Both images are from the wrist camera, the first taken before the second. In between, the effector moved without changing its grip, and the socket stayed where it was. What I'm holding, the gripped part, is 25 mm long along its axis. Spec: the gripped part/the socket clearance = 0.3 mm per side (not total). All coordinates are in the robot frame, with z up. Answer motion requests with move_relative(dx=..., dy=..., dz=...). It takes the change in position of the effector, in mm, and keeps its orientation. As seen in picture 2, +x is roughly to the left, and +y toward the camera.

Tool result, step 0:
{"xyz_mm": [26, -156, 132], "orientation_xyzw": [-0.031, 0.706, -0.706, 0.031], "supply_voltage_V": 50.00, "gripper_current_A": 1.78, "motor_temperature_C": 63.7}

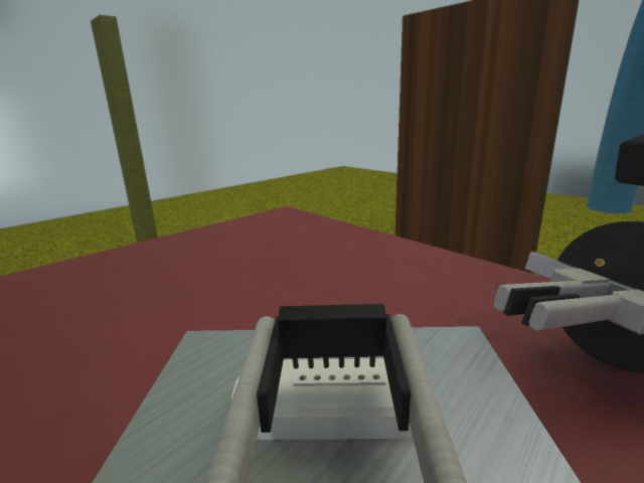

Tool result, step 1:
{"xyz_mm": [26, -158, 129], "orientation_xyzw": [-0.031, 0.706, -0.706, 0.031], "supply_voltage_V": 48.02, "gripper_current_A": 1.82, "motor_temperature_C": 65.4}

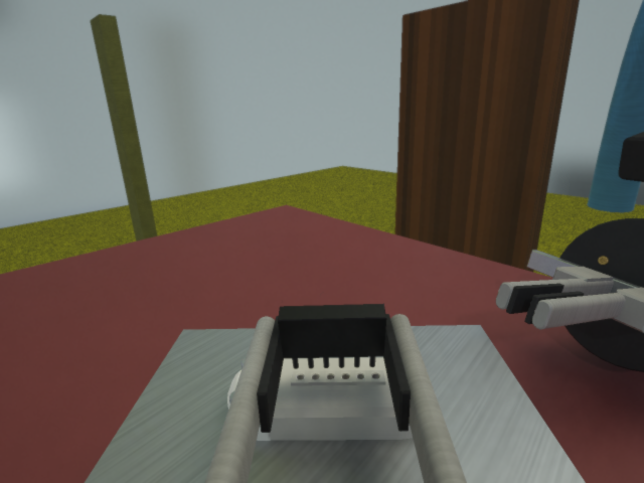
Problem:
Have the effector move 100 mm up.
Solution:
move_relative(dx=0, dy=0, dz=100)
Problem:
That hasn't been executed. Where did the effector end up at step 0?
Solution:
[26, -156, 132]
